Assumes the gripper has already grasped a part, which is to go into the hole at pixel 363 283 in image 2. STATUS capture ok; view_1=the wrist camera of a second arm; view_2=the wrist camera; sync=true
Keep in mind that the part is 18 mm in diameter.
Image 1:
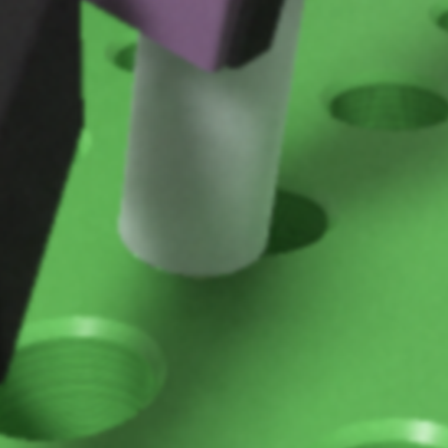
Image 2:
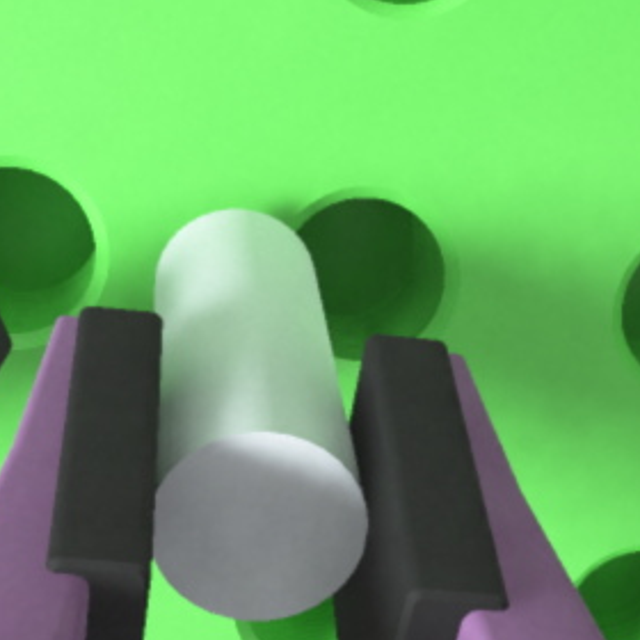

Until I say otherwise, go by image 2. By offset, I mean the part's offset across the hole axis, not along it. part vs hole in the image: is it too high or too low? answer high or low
high

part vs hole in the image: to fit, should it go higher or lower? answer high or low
low

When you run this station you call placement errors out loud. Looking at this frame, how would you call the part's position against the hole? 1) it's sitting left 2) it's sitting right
1

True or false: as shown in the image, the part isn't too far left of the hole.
False

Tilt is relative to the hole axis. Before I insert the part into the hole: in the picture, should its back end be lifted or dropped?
Lifted

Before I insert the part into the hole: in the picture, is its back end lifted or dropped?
Dropped
